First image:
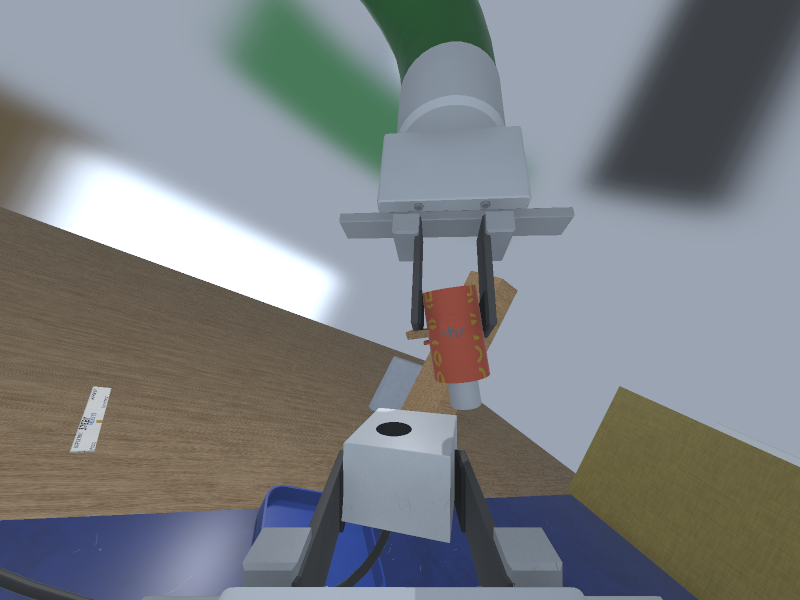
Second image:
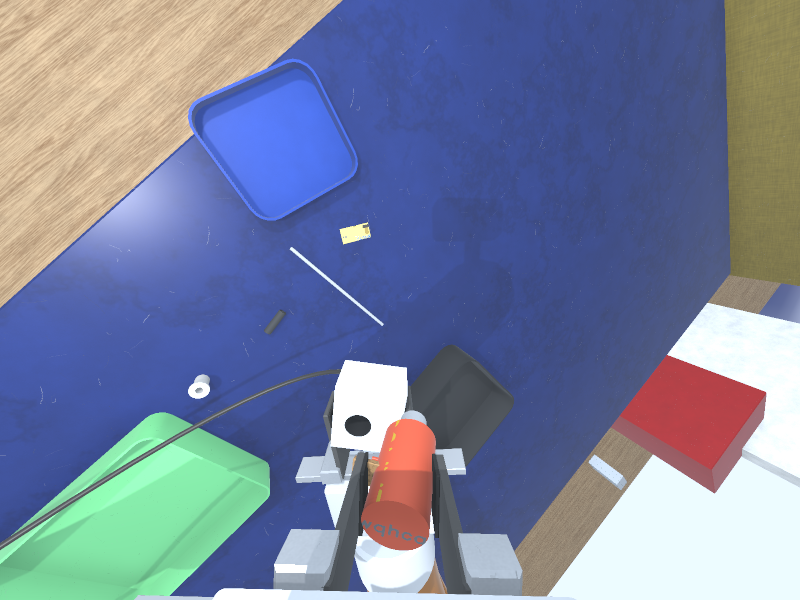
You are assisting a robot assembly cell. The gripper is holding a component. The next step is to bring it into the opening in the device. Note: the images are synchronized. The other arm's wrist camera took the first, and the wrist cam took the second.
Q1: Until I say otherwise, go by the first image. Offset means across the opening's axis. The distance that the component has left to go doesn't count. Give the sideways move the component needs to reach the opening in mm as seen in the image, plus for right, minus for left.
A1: -32.6 mm
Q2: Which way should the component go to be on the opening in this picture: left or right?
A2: left
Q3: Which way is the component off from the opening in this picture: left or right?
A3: right
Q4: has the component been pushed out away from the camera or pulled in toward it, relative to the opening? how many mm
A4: pushed out away from the camera, 11.6 mm
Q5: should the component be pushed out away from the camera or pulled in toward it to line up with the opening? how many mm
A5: pulled in toward the camera, 11.6 mm
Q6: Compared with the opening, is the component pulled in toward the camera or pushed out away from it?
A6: Pushed out
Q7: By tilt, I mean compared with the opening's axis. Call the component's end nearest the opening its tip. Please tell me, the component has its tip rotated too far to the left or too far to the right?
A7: Too far to the right.
